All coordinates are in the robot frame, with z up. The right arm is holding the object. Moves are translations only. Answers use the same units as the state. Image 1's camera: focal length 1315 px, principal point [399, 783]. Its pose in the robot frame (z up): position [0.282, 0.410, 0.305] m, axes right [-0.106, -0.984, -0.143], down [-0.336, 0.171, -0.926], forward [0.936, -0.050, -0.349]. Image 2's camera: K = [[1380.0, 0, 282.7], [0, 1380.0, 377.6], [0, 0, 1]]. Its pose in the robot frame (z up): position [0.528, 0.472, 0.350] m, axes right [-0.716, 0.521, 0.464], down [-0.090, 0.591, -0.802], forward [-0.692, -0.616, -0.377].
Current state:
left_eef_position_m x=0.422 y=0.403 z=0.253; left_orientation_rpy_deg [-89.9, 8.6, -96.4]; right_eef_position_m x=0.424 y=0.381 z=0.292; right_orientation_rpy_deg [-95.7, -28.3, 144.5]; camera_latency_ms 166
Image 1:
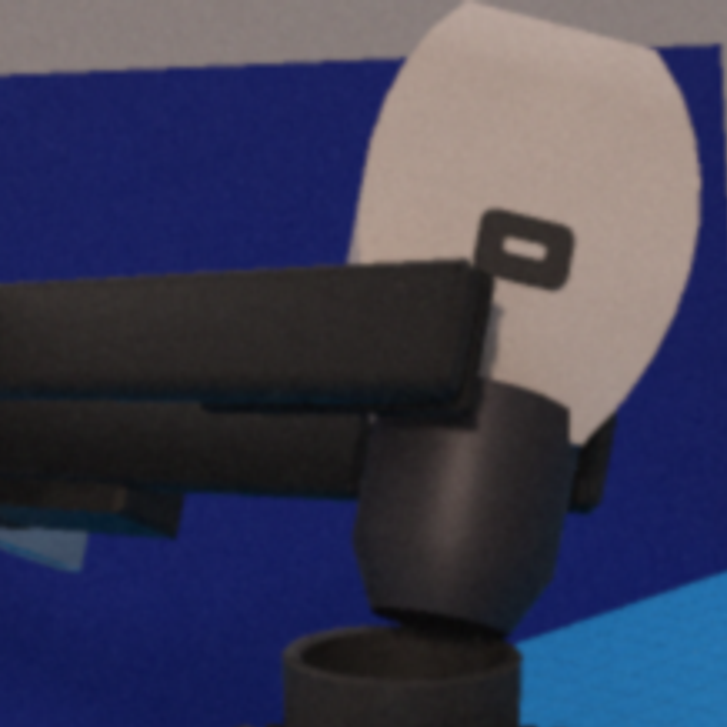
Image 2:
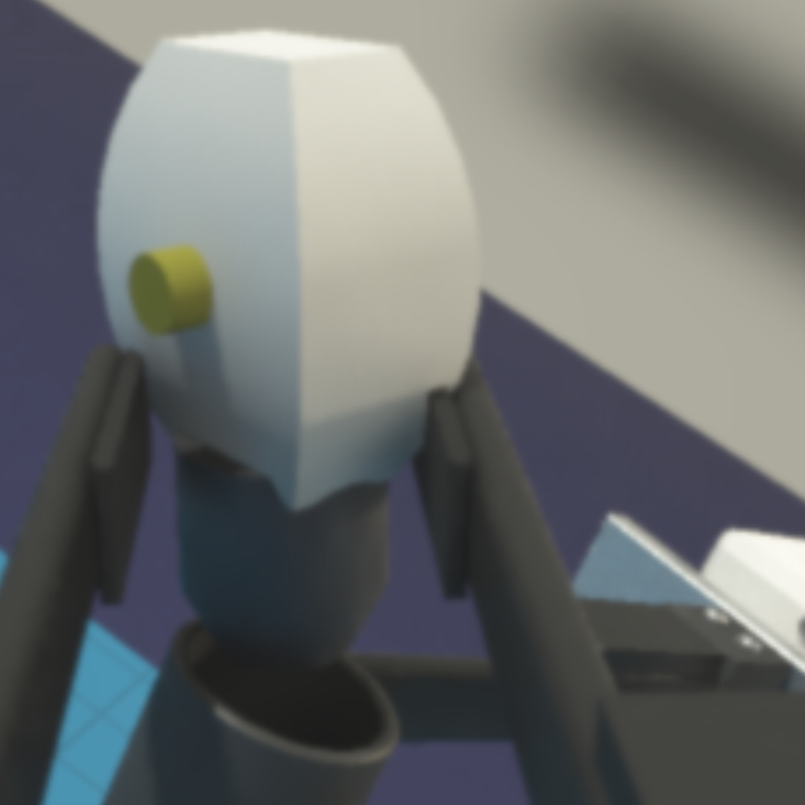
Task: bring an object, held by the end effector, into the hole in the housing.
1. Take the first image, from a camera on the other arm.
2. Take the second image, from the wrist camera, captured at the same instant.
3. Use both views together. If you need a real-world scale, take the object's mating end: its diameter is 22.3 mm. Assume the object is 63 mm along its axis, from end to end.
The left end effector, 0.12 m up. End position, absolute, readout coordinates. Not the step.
x=0.422 y=0.403 z=0.373
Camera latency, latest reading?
166 ms
